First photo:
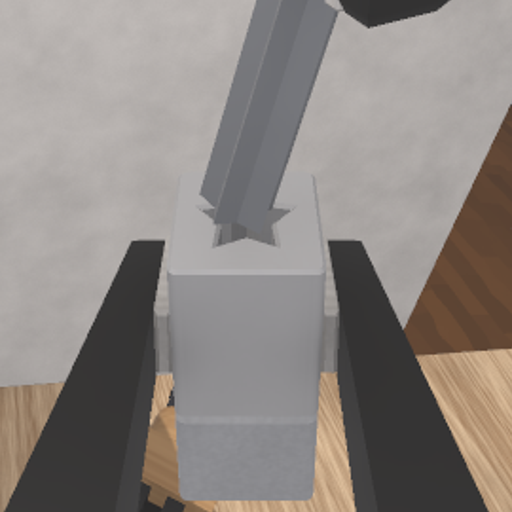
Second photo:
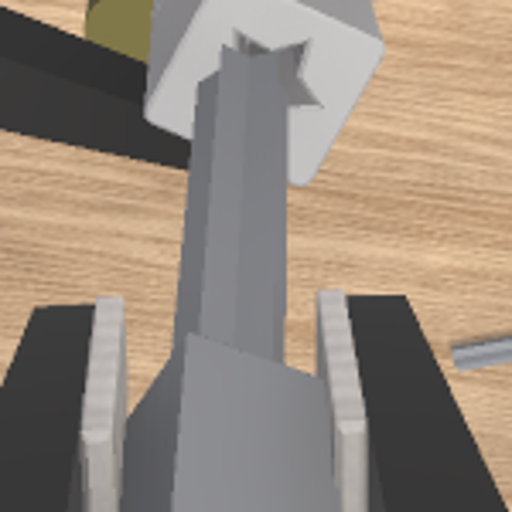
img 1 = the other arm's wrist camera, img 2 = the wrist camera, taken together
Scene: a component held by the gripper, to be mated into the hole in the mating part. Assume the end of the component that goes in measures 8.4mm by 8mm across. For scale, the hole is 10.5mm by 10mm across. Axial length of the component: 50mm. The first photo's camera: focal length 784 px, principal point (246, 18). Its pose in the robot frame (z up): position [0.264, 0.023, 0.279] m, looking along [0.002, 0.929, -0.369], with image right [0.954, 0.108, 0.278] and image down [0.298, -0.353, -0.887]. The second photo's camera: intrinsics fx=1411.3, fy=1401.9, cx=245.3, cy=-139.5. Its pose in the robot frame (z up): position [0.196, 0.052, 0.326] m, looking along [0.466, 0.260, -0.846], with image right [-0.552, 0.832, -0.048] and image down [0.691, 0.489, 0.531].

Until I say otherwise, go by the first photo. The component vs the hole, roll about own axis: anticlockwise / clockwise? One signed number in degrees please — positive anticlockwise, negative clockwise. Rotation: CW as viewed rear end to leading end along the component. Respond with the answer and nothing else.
1
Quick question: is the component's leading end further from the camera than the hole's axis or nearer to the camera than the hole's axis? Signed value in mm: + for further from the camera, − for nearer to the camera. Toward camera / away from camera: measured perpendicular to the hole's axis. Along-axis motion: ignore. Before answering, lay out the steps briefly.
The first photo: leading end at (236, 208), hole at (246, 216)
The second photo: leading end at (245, 77), hole at (264, 83)
Let g be the gap along the axis, d the offset away from the first photo's camera, and s the offset to the right in the first photo
s ≈ -1.2 mm
In the first photo it looks 0.8 mm out along the axis: 0.77 g + 0.64 d + 0.01 s = 0.8
In the second photo it looks -1.7 mm across the axis (right is positive): 0.85 d - 0.53 s = -1.7
Solving: g = 3.3 mm, d = -2.7 mm
Answer: -2.7
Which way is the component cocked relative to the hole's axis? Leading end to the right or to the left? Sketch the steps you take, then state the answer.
Leading end at (236, 208)
20 mm back along its center line: (287, 48)
If it were straight, that would be at (234, 47)
The difference has a component of 52.4 px to the right
At about 10.03 px/mm, that's 52.4 / 10.03 = 5.2 mm
Its rear end leans asin(5.2 / 20) = 15° that way, so its leading end points to the left
Answer: left
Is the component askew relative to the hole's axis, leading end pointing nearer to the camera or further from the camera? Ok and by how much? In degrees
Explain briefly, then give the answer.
If it were straight, the component would be seen about 51° from end-on
It's seen about 55° from end-on
Its rear end leans 55 - 51 = 4° further from the camera, so its leading end points nearer to the camera
Answer: 4° nearer
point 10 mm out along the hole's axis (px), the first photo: (246, 144)
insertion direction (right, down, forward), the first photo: [0.00, 0.90, 0.43]
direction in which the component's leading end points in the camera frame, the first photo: [-0.26, 0.89, 0.37]
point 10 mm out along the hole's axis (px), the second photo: (269, 133)
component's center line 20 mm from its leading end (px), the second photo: (236, 242)
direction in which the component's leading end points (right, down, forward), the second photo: [0.03, -0.52, 0.85]
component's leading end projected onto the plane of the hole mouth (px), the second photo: (244, 61)
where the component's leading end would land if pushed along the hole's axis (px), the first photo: (236, 232)
